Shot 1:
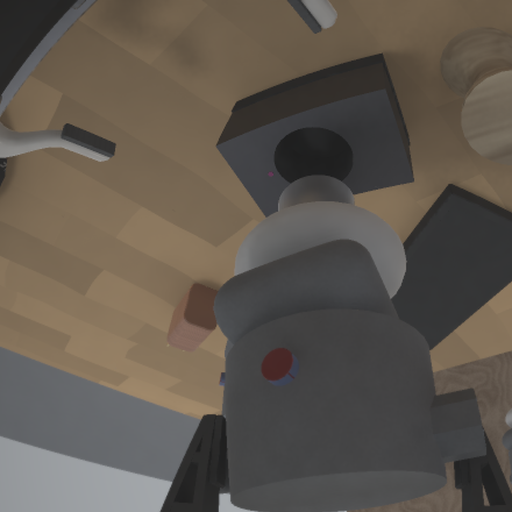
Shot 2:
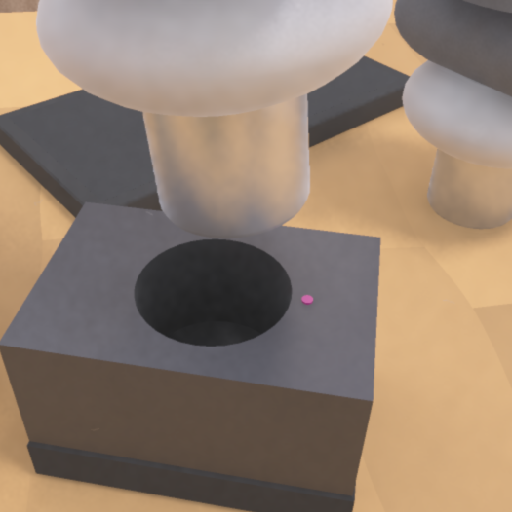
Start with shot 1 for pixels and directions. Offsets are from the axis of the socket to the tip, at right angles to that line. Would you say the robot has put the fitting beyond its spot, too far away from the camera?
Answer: Yes

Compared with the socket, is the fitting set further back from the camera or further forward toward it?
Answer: Further back

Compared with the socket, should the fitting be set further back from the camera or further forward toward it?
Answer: Further forward

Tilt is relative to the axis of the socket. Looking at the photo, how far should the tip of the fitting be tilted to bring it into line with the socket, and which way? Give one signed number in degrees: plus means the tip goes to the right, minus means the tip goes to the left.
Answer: 6°

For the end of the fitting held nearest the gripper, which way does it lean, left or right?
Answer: right

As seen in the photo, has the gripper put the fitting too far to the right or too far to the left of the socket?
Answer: It has put it too far to the right.
